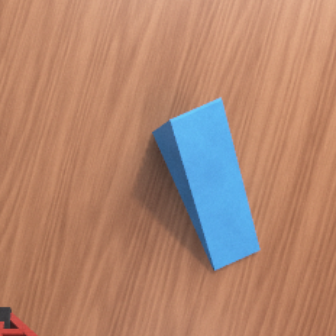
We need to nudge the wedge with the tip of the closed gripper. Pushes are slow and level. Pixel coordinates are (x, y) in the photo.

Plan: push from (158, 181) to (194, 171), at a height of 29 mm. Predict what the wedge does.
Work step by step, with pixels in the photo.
In the photo, it goes mostly right.
The center of mass is at (203, 168). Projected to the push's height, it's at (209, 166).
The push's line passes through the center of mass.
Pushing right, through the center of mass, slides it with almost no turn.
Answer: It slides along with almost no turn.
